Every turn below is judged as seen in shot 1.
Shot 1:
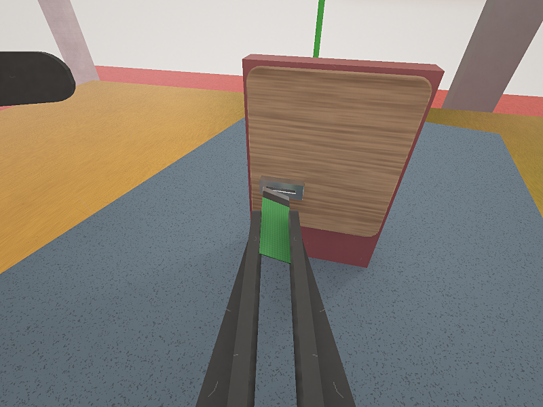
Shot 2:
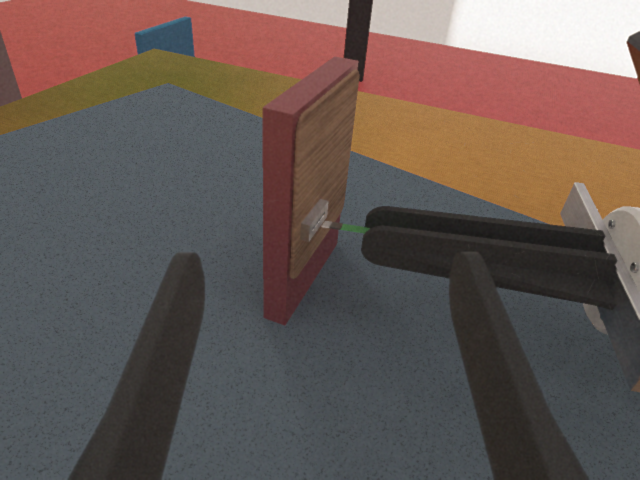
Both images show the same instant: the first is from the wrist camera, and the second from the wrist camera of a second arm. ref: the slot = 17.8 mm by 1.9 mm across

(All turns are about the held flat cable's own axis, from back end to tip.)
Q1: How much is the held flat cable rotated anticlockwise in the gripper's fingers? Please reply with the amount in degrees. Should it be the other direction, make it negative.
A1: -27
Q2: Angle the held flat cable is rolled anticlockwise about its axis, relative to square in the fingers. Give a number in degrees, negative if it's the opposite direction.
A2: -27
